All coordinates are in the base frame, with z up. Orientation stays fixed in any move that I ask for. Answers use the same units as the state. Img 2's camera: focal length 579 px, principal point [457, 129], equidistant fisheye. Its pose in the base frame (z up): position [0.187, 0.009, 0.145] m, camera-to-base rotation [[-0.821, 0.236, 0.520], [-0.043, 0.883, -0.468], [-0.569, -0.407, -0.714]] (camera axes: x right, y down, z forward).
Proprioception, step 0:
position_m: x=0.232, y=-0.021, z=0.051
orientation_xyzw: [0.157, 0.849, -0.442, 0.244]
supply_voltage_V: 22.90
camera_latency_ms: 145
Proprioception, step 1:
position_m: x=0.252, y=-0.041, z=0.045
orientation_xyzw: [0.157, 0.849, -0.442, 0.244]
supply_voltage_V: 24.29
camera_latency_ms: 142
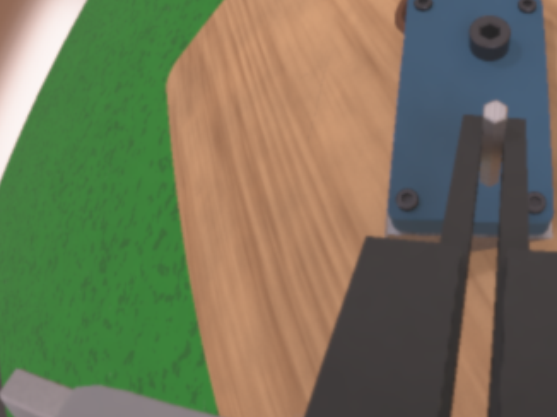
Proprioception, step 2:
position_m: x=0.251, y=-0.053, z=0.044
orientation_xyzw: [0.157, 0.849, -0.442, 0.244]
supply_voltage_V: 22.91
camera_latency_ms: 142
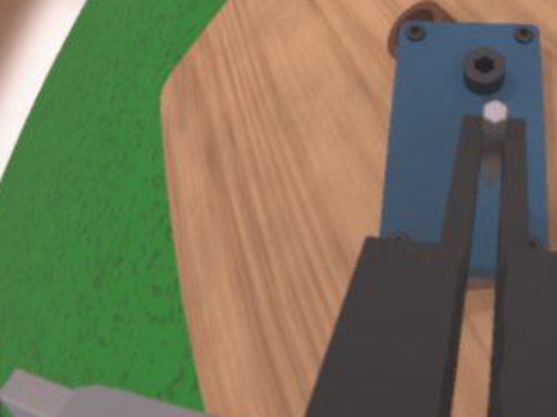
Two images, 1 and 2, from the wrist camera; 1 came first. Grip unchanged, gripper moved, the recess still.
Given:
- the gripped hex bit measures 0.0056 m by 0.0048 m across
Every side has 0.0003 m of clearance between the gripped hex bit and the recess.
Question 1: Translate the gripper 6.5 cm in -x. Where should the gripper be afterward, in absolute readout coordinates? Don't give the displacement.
x=0.186, y=-0.053, z=0.044

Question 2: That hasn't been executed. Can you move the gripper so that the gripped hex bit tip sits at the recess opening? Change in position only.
x=0.004, y=-0.039, z=-0.003

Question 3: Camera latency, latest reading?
142 ms
